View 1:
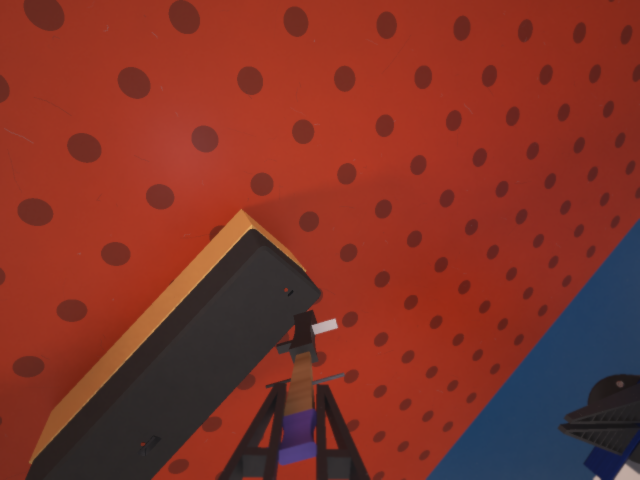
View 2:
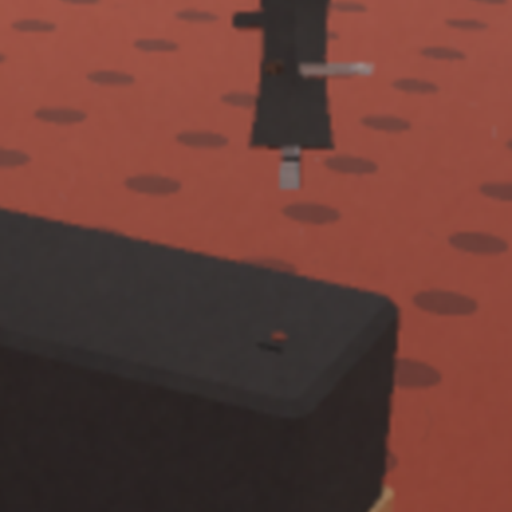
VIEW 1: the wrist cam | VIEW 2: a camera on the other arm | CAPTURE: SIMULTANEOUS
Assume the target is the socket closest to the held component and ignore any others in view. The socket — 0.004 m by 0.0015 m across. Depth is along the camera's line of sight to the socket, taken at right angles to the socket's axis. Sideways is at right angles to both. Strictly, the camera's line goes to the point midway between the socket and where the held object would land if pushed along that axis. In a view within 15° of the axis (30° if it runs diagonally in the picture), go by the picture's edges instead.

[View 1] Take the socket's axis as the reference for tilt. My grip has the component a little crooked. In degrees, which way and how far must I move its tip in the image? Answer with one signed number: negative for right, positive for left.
15°
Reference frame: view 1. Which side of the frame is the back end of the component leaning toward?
Left
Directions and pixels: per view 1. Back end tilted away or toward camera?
toward
